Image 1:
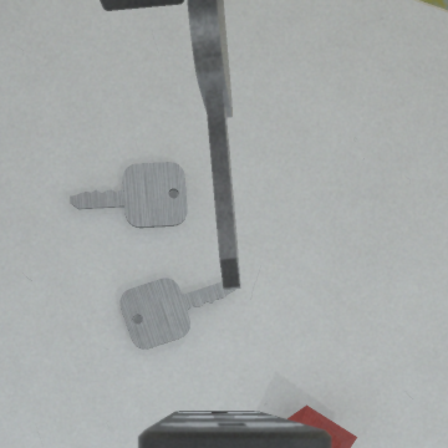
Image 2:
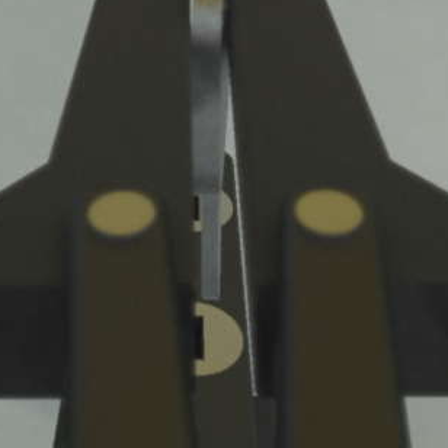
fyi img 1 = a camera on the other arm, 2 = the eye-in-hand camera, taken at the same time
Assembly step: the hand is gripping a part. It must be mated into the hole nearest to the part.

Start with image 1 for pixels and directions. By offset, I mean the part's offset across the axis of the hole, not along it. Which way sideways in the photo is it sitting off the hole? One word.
right
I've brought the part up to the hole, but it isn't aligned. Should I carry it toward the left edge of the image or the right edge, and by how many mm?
The left edge, 1.0 mm
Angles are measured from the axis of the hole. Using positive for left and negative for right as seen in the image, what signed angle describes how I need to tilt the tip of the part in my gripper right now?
5°
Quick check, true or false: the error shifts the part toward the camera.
True
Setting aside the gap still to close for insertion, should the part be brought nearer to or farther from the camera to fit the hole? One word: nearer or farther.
farther
